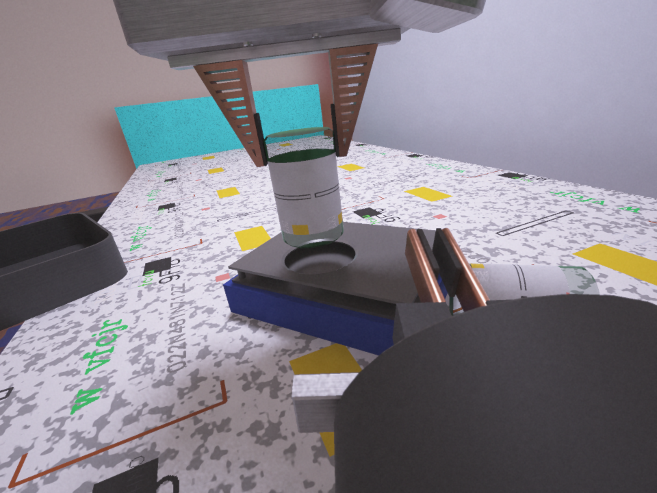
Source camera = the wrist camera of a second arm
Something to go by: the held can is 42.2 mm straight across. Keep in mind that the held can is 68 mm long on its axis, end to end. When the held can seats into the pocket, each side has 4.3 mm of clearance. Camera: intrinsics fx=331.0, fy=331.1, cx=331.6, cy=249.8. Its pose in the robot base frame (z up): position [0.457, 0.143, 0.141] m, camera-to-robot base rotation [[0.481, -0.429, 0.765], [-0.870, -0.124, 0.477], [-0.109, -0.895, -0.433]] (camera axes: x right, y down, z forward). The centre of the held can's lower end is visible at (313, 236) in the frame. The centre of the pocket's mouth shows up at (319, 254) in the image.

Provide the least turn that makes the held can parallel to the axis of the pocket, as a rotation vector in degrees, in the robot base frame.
[0, 0, 0]
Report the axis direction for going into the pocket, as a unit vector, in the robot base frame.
[0.00, 0.00, -1.00]
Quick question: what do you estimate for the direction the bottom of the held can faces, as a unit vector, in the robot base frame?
[0.00, 0.00, -1.00]
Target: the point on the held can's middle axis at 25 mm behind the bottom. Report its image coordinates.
(308, 201)
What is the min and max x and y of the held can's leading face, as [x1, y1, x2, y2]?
[286, 225, 341, 248]
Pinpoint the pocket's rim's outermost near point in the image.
(322, 271)
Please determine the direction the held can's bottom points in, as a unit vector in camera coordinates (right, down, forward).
[0.11, 0.89, 0.43]
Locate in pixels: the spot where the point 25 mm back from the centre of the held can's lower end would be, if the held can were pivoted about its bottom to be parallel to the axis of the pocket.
(308, 201)
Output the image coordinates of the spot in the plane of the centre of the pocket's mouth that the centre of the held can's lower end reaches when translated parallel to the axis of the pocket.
(316, 255)
